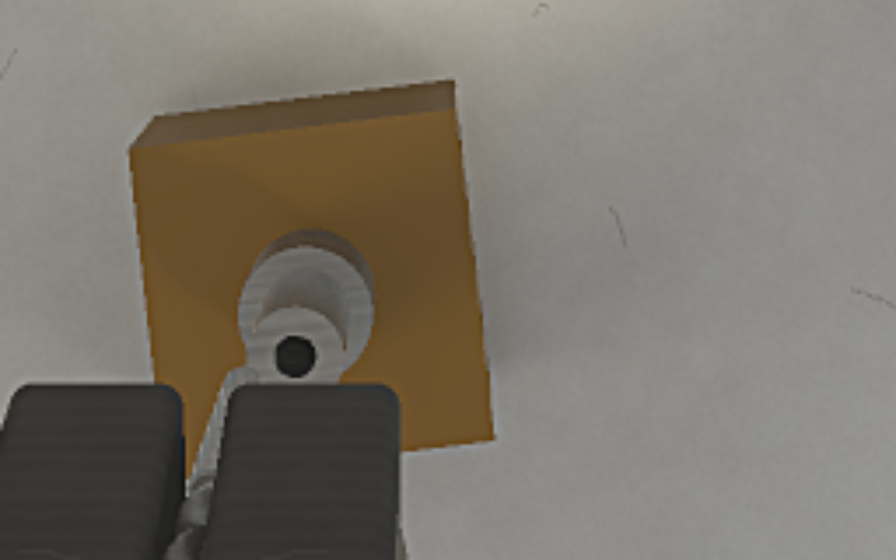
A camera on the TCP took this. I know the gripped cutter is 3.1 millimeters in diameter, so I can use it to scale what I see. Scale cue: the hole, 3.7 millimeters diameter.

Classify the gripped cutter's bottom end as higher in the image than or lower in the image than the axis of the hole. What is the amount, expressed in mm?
6 mm higher

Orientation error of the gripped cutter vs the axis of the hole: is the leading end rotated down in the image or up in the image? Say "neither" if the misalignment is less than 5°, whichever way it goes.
neither

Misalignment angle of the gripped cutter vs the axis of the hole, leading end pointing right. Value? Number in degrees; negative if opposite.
0

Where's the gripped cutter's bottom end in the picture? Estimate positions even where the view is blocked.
[244, 387]

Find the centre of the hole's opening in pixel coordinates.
[295, 356]

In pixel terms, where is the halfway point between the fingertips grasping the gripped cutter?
[208, 483]

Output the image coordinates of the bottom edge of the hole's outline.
[295, 378]

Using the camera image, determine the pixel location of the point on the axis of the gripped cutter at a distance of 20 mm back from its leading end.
[216, 473]

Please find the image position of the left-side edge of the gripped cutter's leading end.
[222, 387]

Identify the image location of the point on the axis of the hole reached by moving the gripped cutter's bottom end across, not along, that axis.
[268, 463]

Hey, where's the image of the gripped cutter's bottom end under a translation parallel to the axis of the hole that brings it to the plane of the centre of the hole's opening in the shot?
[274, 291]

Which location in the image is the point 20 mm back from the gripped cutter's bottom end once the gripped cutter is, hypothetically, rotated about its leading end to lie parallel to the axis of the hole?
[216, 473]
